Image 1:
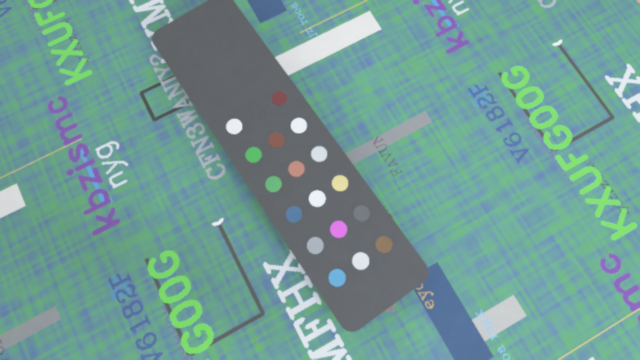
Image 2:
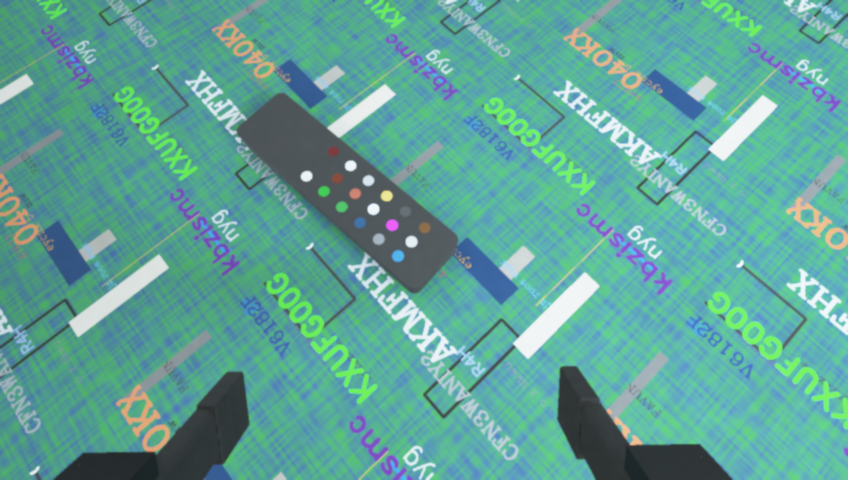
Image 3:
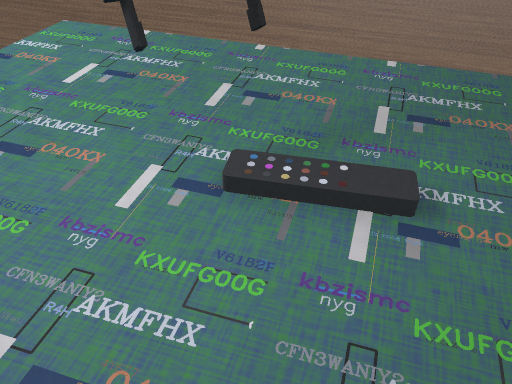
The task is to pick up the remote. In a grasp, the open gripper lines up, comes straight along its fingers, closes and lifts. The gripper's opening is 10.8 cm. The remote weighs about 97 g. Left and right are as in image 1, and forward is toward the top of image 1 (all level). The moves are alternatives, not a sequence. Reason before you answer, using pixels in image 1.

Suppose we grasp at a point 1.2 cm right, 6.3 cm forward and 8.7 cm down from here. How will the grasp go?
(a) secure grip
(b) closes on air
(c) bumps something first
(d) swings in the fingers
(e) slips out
Open fingertips: (219, 277) and (477, 338)
Their height above the table: 1.6 cm
Way in: clear.
The fingers overlap it by 0.5 cm from their tips.
They meet a corner or a slope.
That's too steep for friction to hold.
Answer: e

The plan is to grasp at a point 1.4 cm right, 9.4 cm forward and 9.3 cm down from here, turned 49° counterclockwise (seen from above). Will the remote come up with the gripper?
Open fingertips: (246, 307) and (441, 161)
Their height above the table: 1.0 cm
Way in: clear.
The fingers overlap it by 1.4 cm from their tips.
Width at the pads: 4.2 cm
Once gripped, the pads press on it head-on.
Weight: about 97 g
Center of mass: (283, 152)
The pads can hold that.
Answer: Yes

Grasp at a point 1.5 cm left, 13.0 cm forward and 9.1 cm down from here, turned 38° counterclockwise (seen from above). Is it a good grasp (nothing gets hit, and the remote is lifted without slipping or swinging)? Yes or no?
Open fingertips: (171, 202) and (388, 104)
Their height above the table: 1.2 cm
Way in: clear.
The fingers overlap it by 1.1 cm from their tips.
Width at the pads: 4.6 cm
Once gripped, the pads press on it about 15° from head-on.
Weight: about 97 g
Center of mass: (283, 152)
The pads can hold that.
Answer: Yes
